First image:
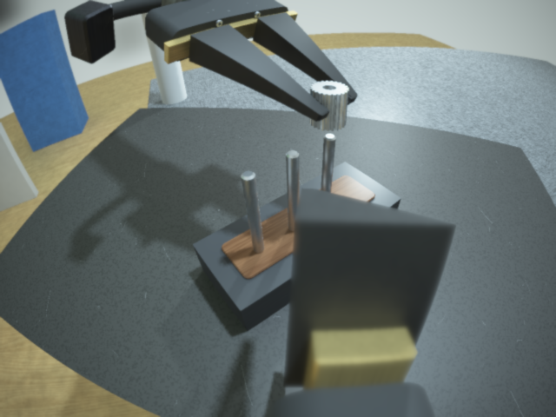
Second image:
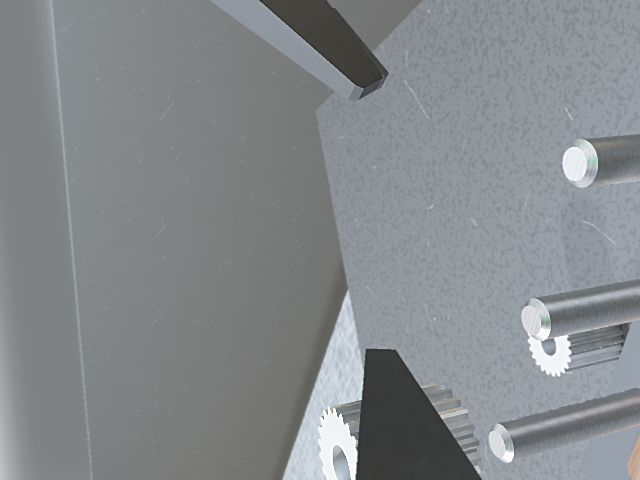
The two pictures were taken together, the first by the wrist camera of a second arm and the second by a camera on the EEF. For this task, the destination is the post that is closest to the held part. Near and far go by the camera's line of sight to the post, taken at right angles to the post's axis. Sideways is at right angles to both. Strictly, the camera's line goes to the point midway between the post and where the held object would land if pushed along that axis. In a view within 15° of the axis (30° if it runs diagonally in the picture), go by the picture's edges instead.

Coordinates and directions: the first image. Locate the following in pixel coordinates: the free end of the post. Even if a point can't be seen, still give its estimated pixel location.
[329, 135]
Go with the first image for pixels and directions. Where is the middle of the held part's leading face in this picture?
[327, 122]
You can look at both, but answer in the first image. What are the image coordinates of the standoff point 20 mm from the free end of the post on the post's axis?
[331, 108]
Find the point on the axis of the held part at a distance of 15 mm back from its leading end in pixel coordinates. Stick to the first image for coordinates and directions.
[328, 100]
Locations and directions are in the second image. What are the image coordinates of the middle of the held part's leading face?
[448, 439]
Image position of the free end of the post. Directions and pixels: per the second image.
[497, 444]
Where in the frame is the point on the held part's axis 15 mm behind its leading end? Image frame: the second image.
[381, 457]
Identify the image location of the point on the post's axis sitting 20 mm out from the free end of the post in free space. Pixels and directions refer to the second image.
[412, 467]
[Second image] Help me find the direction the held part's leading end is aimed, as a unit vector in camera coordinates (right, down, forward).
[0.92, -0.12, 0.36]
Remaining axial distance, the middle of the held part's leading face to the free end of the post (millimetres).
11.7 mm
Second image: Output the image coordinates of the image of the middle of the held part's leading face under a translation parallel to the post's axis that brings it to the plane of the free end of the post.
[497, 427]
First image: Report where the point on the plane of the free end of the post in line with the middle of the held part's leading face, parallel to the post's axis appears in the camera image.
[327, 138]
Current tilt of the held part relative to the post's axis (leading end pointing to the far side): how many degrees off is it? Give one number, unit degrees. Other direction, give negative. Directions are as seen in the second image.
0
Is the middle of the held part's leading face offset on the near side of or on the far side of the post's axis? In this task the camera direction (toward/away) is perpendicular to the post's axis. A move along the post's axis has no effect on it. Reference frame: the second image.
Near side
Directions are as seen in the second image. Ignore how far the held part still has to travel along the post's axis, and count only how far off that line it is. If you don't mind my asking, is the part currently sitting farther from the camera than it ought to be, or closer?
closer
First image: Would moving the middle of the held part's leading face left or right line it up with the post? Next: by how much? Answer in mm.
Right, 1.7 mm
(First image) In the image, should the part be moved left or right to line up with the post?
Right
